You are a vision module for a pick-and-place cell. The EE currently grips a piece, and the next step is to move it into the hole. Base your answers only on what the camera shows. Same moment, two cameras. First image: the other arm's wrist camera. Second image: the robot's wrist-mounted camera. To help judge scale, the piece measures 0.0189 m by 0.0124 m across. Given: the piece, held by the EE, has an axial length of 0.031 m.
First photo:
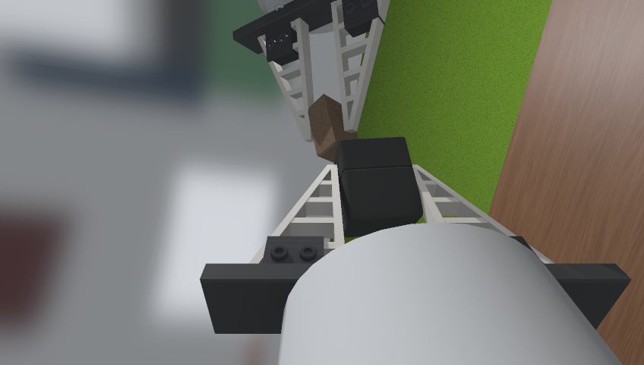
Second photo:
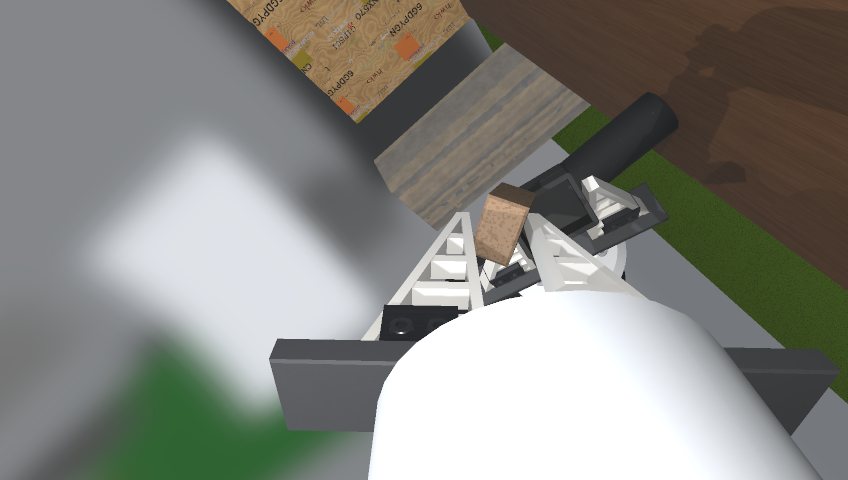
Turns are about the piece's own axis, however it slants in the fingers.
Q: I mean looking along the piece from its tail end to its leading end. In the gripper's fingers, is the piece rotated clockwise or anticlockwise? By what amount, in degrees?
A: 16 deg clockwise
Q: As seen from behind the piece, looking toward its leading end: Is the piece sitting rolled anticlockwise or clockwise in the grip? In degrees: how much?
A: 16 deg clockwise
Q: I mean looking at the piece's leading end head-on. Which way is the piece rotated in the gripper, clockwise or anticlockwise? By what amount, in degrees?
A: 16 deg anticlockwise
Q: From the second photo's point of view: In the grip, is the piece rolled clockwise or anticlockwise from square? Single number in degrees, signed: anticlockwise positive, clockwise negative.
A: -16
